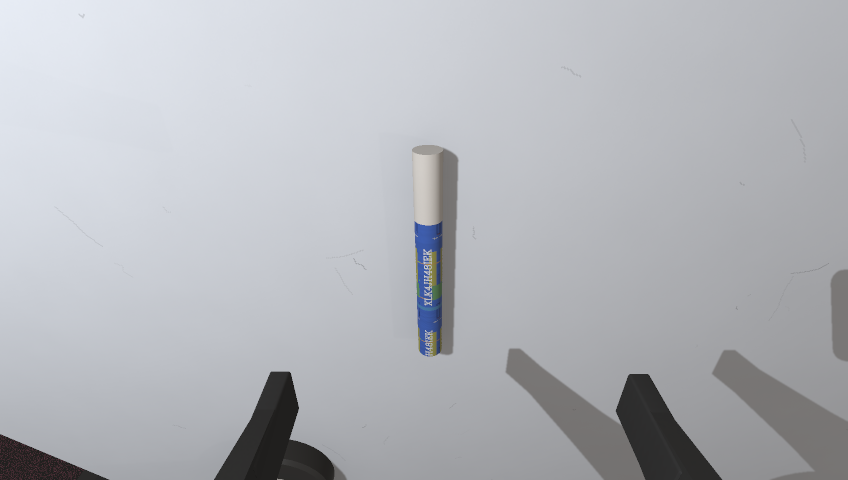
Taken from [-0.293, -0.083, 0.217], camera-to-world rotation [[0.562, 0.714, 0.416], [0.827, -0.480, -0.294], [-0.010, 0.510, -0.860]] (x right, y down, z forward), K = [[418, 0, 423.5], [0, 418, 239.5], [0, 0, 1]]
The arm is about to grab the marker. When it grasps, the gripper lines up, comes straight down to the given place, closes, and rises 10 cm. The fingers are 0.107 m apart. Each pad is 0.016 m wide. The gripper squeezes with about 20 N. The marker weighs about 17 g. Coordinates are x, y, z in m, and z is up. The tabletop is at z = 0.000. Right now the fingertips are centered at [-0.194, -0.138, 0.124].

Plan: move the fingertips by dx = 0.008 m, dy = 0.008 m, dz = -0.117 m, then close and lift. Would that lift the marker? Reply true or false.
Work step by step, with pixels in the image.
Open fingertips: [372, 225] and [559, 226]
Their height above the table: 0.007 m
Way in: clear.
The fingers overlap it by 0.010 m from their tips.
Width at the pads: 0.018 m
Once gripped, the pads press on it head-on.
Weight: about 17 g
Center of mass: [429, 262], 0.026 m horizontally from the middle of where it's gripped
The pads can hold that.
Answer: true

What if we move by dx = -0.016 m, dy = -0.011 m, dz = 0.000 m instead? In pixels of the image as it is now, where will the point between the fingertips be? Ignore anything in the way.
[403, 376]

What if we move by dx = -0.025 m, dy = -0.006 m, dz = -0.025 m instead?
[402, 302]

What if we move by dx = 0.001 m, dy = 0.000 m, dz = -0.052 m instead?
[452, 295]

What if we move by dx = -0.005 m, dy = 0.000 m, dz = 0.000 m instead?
[449, 382]
